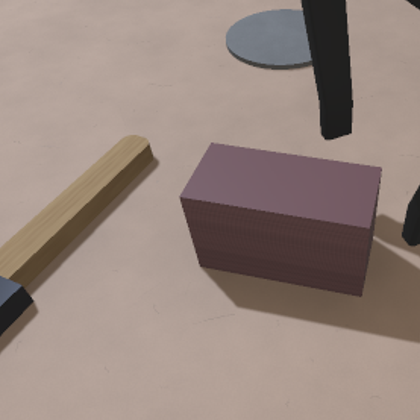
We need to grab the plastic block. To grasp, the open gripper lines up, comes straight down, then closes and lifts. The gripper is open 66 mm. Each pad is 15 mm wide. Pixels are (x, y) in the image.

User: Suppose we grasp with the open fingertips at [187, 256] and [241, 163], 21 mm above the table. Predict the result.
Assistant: It's held firmly, and lifts cleanly.
